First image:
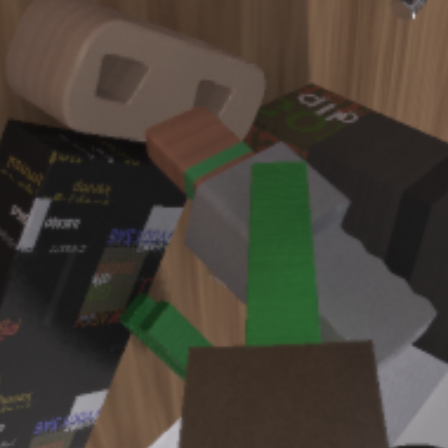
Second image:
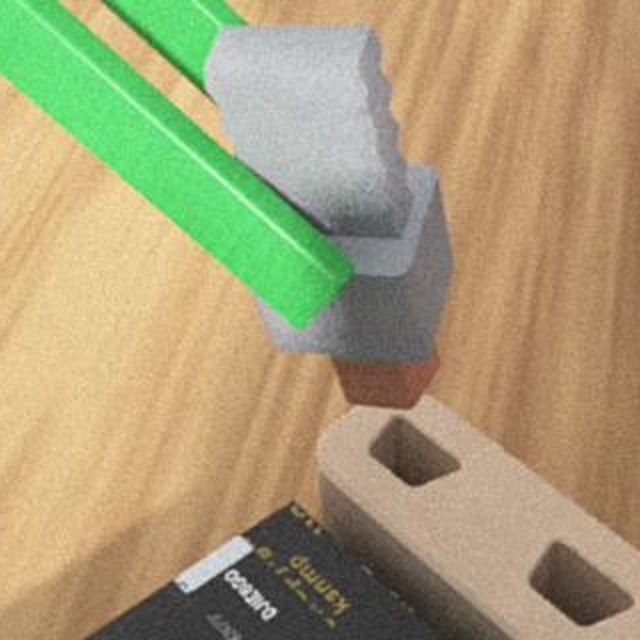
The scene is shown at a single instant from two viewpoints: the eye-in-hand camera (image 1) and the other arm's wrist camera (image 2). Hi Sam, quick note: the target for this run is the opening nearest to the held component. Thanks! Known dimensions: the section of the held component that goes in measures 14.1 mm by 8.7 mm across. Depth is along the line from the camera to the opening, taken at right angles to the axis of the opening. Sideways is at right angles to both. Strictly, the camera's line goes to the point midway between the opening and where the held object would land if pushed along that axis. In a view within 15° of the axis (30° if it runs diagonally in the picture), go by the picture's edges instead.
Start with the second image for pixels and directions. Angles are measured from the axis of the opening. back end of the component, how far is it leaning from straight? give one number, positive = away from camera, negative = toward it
-10°
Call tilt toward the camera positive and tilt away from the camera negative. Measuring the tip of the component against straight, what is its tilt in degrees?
-10°
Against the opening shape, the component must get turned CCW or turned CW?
CW
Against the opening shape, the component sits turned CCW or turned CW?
CCW
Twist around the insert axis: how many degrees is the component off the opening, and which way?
33°, counterclockwise
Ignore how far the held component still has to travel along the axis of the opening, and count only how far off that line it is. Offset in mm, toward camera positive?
1.9 mm
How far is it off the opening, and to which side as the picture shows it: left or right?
3.6 mm to the left
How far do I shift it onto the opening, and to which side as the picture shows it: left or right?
3.6 mm to the right
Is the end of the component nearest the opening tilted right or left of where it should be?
right
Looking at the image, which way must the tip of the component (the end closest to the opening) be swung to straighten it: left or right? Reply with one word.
left
